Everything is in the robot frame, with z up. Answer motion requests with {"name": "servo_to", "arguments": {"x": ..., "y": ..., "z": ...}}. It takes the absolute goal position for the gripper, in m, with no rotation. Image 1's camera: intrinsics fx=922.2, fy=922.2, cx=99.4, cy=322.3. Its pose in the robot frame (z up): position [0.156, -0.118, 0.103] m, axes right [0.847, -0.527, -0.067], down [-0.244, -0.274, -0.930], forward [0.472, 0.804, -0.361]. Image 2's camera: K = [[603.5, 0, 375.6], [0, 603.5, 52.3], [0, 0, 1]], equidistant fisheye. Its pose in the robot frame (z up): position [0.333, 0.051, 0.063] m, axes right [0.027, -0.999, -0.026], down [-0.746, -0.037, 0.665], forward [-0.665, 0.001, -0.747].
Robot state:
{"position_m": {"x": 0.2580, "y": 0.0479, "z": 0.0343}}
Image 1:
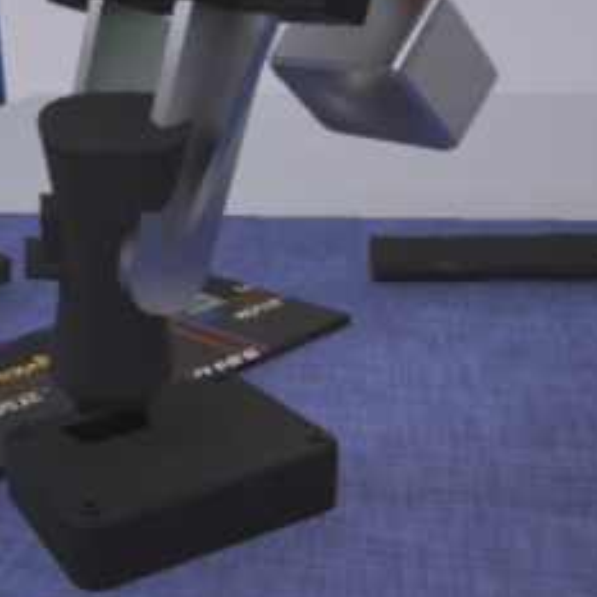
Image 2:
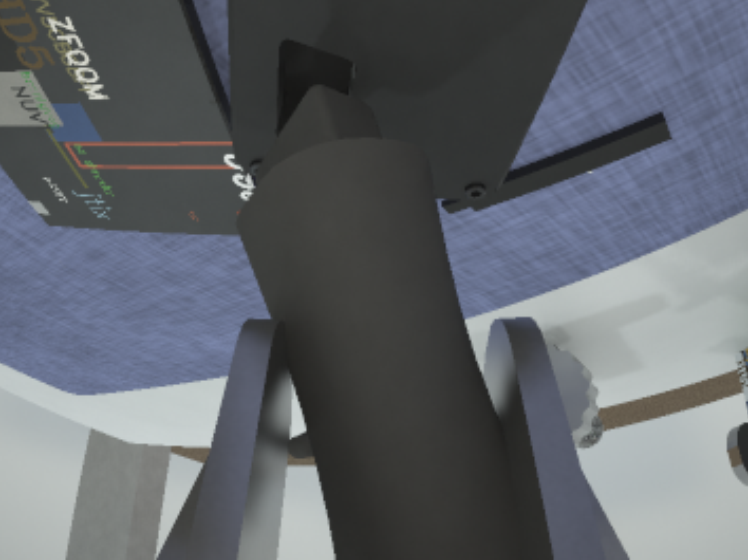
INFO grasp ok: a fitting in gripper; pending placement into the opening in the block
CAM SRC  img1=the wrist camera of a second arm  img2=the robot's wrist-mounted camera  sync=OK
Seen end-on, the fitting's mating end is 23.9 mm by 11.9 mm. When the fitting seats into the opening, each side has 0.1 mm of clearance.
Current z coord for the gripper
0.0343 m

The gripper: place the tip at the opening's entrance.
{"name": "servo_to", "arguments": {"x": 0.2577, "y": 0.0488, "z": 0.0260}}

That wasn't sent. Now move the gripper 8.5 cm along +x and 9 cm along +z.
{"name": "servo_to", "arguments": {"x": 0.3430, "y": 0.0479, "z": 0.1243}}
